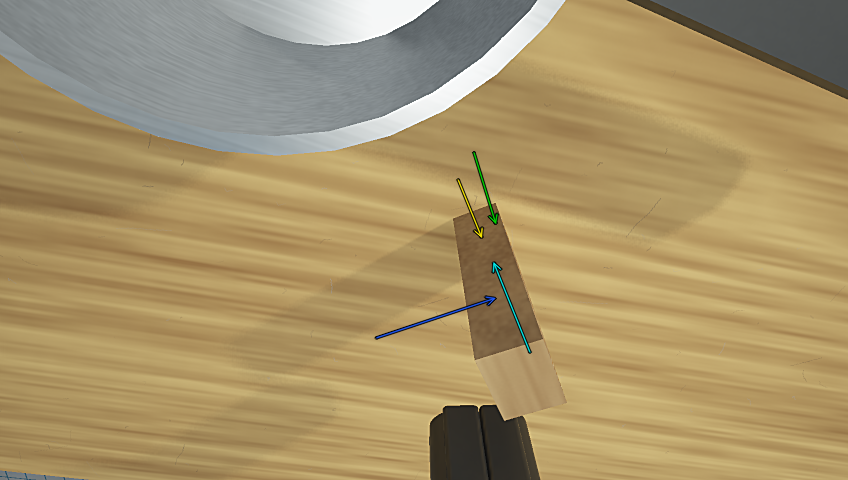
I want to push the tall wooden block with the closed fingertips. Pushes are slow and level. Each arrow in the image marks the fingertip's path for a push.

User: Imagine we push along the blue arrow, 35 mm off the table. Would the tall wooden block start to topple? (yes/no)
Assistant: yes
